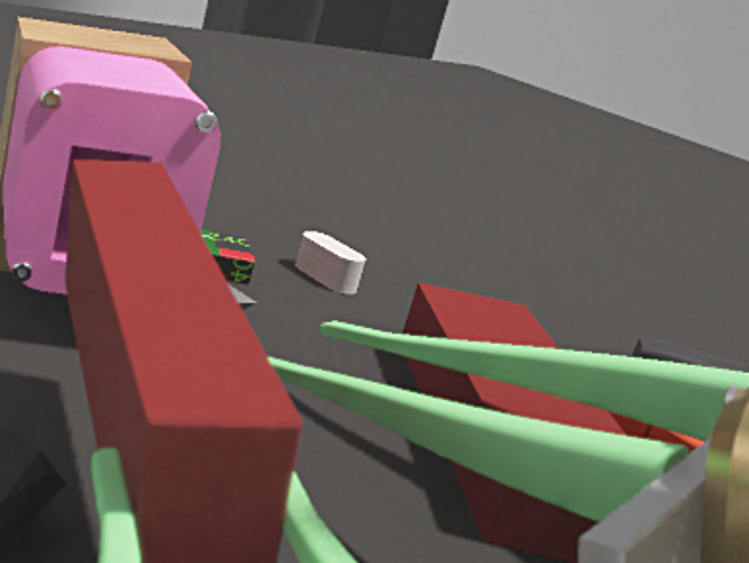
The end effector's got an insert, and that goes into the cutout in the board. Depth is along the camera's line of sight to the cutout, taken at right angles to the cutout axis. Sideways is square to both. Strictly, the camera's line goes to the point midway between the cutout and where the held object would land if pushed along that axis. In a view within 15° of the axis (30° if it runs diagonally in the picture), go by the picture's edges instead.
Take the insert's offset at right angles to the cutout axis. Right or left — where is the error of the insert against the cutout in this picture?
Right
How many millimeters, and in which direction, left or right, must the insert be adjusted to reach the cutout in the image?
1.5 mm, left
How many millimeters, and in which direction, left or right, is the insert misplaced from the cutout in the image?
1.5 mm, right
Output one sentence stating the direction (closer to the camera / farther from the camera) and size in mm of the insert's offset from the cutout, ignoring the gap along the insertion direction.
The insert is 4.2 mm closer to the camera.
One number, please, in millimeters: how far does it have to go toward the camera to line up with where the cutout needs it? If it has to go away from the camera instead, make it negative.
-4.2 mm
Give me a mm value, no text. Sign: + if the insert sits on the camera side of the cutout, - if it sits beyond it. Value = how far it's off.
4.2
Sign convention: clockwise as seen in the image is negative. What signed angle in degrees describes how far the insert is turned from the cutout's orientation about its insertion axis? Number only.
6
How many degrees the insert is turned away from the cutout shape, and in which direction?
6° counterclockwise
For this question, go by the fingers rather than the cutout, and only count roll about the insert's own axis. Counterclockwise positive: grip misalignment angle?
-2°
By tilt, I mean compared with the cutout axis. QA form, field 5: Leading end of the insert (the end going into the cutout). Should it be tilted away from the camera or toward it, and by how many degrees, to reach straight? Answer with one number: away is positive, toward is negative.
3°
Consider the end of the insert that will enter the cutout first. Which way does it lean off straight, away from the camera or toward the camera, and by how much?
Toward the camera, 3°
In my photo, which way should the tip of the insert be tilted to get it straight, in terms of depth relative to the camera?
Away from the camera
